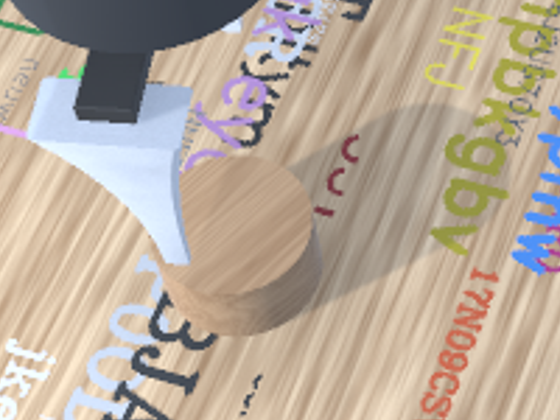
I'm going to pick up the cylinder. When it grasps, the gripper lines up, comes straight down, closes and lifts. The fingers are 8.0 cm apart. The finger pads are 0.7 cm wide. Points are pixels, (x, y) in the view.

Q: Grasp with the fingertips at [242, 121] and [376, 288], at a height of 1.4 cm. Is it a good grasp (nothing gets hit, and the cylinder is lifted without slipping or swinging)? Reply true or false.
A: false
